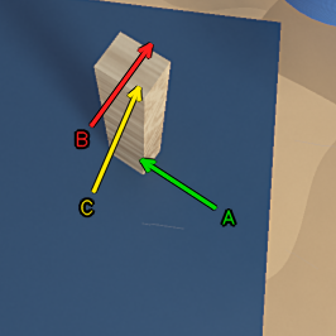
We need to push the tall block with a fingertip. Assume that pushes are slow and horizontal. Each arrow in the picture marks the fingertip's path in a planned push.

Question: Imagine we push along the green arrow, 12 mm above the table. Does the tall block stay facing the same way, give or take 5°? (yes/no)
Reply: no
